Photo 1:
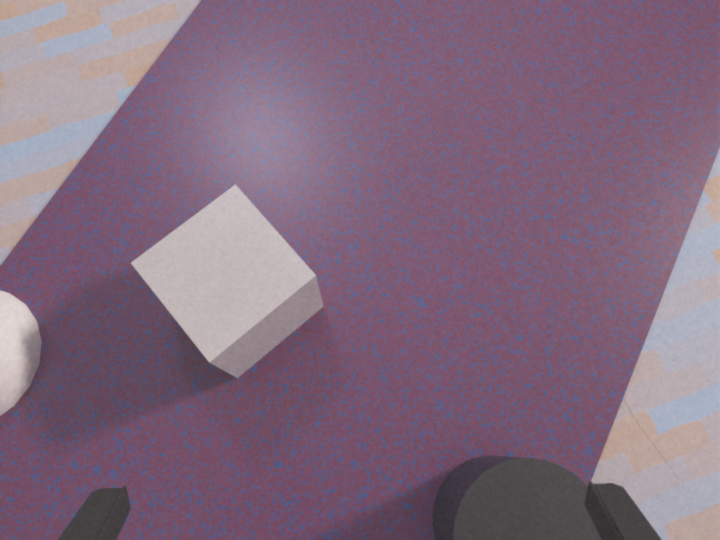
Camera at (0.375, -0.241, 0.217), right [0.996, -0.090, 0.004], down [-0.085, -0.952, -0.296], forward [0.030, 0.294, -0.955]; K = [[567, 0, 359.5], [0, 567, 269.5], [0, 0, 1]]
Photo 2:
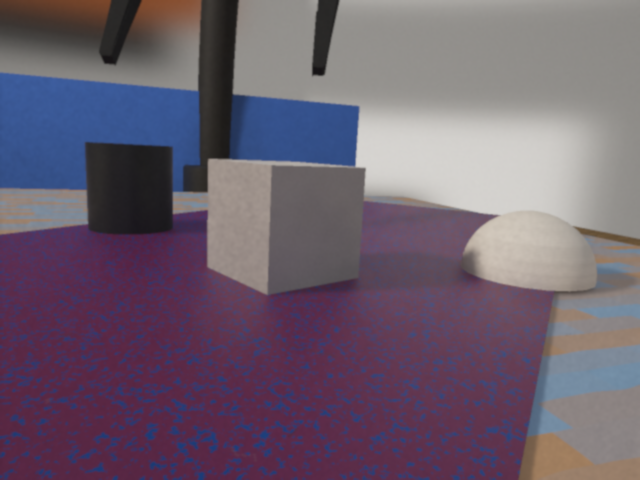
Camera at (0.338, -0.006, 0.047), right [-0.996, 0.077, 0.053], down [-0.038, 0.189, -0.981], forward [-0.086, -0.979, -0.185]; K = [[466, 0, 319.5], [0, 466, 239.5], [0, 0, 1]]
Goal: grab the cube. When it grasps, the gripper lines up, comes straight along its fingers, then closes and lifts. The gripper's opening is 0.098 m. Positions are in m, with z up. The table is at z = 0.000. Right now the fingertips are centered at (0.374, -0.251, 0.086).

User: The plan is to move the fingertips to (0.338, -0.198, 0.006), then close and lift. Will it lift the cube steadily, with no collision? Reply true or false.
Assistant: false

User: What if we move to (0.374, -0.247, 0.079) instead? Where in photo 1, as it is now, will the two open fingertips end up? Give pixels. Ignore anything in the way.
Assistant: (140, 474) and (570, 470)

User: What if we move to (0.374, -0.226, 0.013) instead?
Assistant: (211, 400) and (490, 397)
